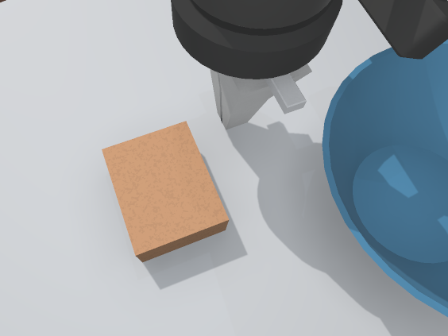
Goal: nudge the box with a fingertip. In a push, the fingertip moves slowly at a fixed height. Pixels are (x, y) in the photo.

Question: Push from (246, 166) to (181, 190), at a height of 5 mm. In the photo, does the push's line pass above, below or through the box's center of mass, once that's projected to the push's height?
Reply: Through it

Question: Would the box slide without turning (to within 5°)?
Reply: Yes
